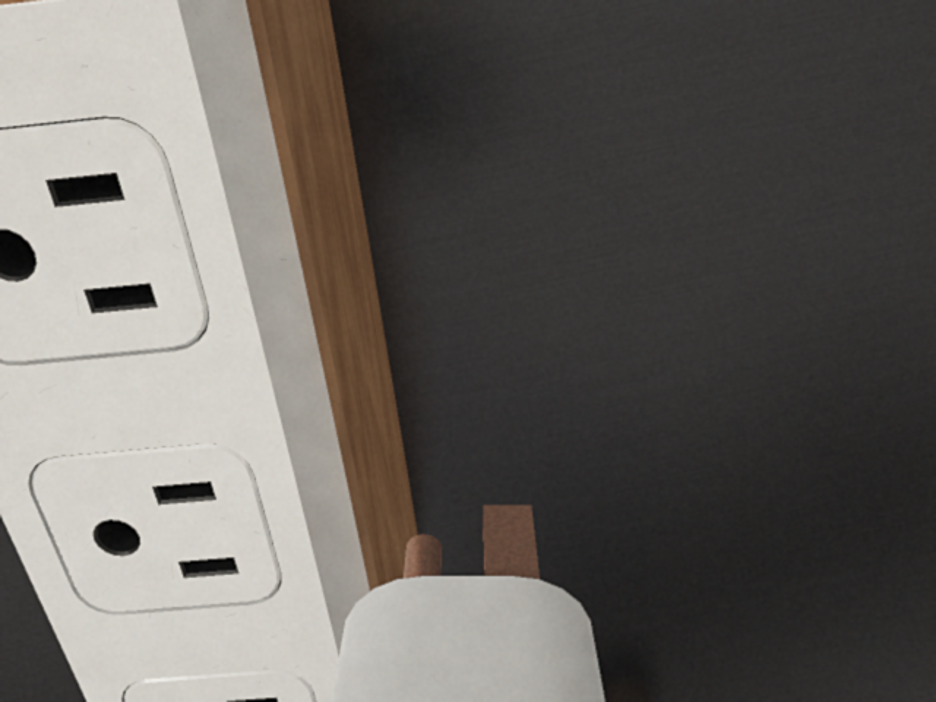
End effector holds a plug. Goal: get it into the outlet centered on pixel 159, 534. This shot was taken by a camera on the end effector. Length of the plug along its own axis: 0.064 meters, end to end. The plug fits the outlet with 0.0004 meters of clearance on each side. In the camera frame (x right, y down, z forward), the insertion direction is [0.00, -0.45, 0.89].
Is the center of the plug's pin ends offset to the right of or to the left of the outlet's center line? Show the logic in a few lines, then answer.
Tip at (467, 545), outlet at (159, 534)
Gap along the axis ≈ 0.2 mm
Pushed straight in, it lands at (467, 544)
Its miss has a component of 301.5 px right
Scale that way ≈ 7.5 px/mm
Offset = 301.5 / 7.5 = 40.2 mm
Answer: right
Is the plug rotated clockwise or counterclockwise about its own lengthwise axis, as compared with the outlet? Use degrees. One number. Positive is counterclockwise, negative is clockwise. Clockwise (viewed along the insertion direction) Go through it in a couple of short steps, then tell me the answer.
Across its tip, its midline runs from (407, 545) to (528, 545)
Matched to the outlet, that would run from (407, 550) to (528, 540)
So it's rolled about 6° clockwise
Answer: -6
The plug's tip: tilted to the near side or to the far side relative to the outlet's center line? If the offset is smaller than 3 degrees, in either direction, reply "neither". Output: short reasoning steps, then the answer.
If it were straight, the plug would be seen about 41° from end-on
It's seen about 41° from end-on
Its tail end leans 41 - 41 = 0°
Answer: neither
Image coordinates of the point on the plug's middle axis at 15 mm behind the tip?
(467, 630)
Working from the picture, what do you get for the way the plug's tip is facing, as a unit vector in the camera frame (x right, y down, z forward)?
[0.00, -0.45, 0.89]
